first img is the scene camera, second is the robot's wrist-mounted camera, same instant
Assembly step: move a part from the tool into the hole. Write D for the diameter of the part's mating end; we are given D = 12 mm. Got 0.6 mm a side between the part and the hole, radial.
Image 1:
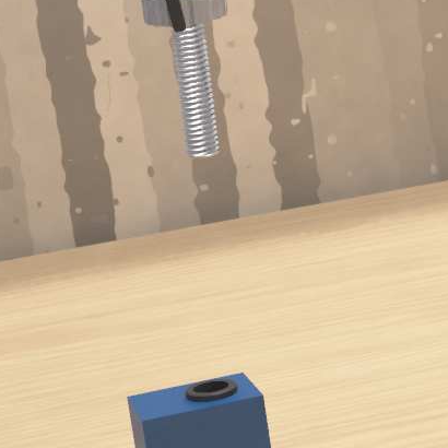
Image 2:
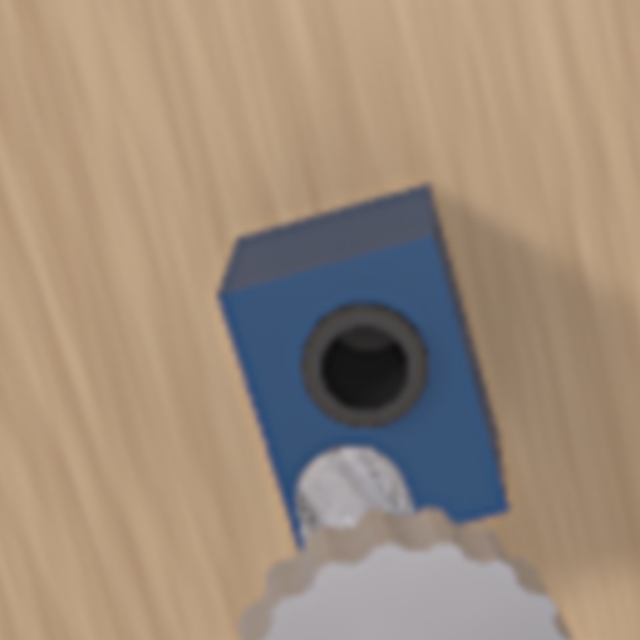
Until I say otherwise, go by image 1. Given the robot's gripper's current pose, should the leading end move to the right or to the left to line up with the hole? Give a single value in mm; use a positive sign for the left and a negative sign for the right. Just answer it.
9.6
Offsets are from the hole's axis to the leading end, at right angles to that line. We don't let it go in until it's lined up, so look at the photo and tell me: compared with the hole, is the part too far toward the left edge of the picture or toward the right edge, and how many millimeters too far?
Toward the right edge, 9.6 mm
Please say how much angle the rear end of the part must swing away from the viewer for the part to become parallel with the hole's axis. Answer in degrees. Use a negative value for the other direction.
7
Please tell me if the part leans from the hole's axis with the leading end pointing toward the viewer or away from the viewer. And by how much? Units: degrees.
7° away
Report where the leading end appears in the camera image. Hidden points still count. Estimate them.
(203,153)
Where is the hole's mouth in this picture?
(210,386)
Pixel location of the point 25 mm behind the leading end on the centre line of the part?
(194,84)
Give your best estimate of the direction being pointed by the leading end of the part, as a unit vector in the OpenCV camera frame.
[0.10, 0.95, 0.29]
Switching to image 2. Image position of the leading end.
(349,498)
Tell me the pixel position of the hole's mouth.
(364,368)
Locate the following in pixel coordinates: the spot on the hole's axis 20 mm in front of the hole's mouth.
(362,408)
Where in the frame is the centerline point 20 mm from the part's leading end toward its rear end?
(367,558)
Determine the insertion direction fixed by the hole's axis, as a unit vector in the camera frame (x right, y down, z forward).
[0.00, -0.39, 0.92]
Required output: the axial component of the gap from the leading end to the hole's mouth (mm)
84.4
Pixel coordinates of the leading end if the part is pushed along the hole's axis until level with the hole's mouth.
(363,303)
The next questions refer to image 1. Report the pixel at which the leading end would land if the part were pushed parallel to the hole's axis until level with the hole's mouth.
(237,383)
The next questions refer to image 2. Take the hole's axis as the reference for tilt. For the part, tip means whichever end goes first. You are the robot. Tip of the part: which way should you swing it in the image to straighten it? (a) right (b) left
a
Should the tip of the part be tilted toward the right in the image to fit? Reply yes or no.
yes
